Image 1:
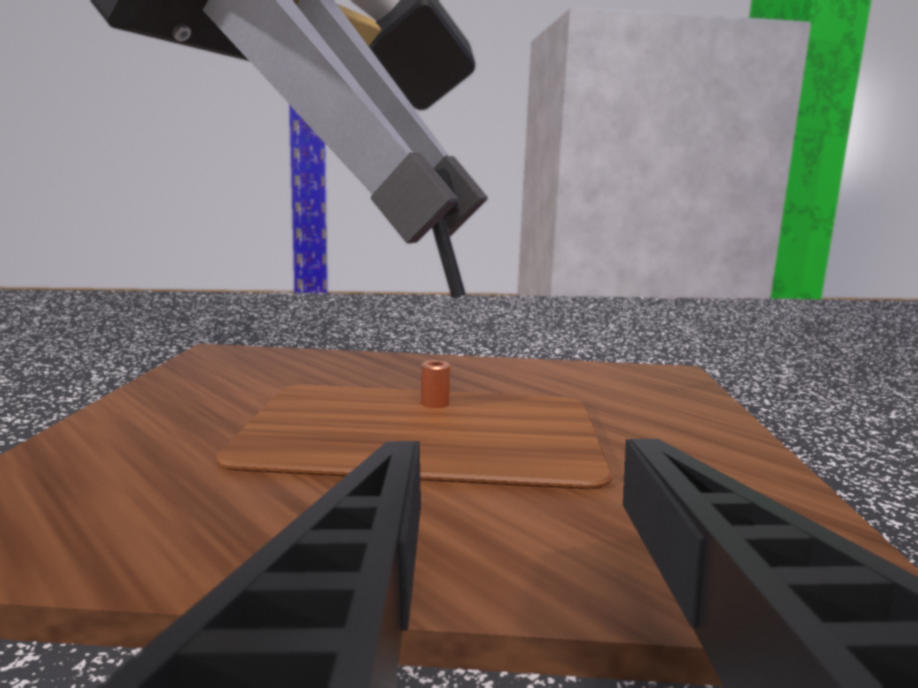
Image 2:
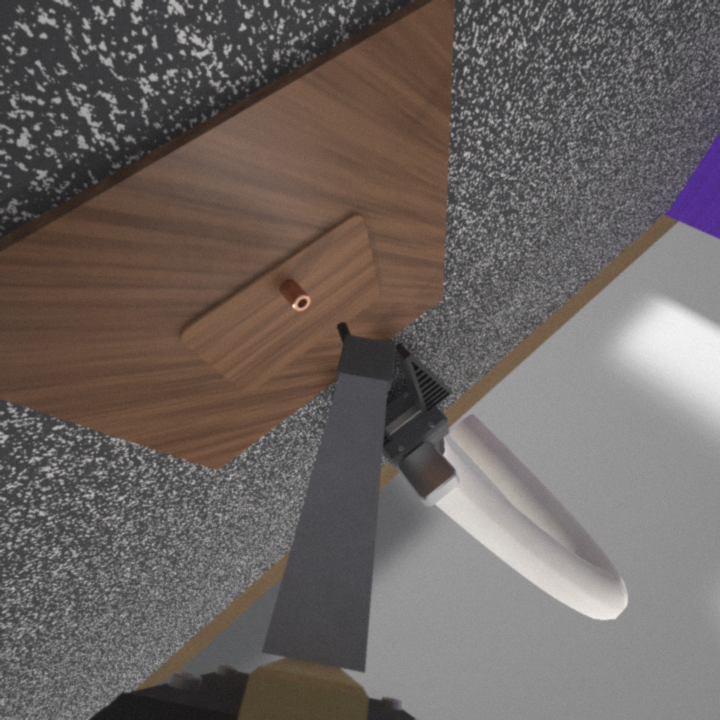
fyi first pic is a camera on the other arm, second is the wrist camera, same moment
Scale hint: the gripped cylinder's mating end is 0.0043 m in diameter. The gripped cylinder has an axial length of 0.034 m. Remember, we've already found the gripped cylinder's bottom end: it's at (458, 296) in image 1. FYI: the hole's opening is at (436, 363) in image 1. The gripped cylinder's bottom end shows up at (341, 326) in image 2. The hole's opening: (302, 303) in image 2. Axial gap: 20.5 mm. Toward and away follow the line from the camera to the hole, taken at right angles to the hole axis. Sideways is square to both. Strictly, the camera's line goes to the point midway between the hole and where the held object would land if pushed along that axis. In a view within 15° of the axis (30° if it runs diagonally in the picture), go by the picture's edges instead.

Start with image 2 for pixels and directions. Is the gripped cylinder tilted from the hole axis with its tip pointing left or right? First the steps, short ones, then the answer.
Tip at (341, 326)
10 mm back along its center line: (348, 344)
If it were straight, that would be at (356, 341)
The difference has a component of 7.4 px left
At about 2.59 px/mm, that's 7.4 / 2.59 = 2.9 mm
Its back end leans asin(2.9 / 10) = 17° that way, so its tip points right
Answer: right

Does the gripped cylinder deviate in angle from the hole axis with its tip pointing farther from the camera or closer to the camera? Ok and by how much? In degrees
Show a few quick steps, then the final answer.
Tip at (341, 326)
10 mm back along its center line: (348, 344)
If it were straight, that would be at (356, 341)
The difference has a component of 2.2 px closer to the camera
At about 1.36 px/mm, that's 2.2 / 1.36 = 1.6 mm
Its back end leans asin(1.6 / 10) = 9° that way, so its tip points farther from the camera
Answer: 9° farther

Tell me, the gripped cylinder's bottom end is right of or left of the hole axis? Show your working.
Tip at (341, 326), hole at (302, 303)
Gap along the axis ≈ 20.5 mm
Pushed straight in, it lands at (315, 297)
Its miss has a component of 13.5 px right
Scale that way ≈ 2.34 px/mm
Offset = 13.5 / 2.34 = 5.8 mm
Answer: right
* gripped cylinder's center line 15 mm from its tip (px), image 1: (444, 244)
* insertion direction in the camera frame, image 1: [-0.03, 0.97, 0.24]
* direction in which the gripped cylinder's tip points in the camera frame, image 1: [0.27, 0.96, 0.11]
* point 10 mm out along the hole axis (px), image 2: (314, 317)
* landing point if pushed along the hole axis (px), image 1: (456, 366)
